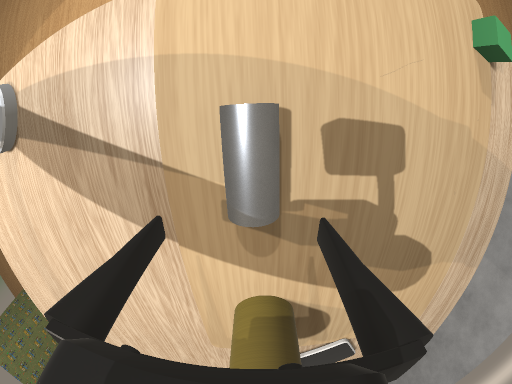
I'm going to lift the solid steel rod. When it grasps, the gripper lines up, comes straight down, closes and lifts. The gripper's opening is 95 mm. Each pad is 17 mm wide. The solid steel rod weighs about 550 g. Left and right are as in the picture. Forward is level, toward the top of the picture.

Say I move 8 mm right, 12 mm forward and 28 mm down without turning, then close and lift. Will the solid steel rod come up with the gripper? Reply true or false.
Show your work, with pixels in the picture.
Open fingertips: [186, 192] and [321, 193]
Their height above the table: 14 mm
Way in: clear.
The fingers overlap it by 22 mm from their tips.
Width at the pads: 35 mm
Once gripped, the pads press on it head-on.
Weight: about 550 g
Center of mass: [251, 162], 22 mm horizontally from the middle of where it's gripped
The pads can hold that.
Answer: true

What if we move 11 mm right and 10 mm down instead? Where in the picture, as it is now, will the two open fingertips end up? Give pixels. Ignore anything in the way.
[184, 219] and [329, 220]

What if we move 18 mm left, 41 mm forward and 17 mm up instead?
[110, 172] and [299, 170]

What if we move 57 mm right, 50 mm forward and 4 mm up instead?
[254, 144] and [415, 154]
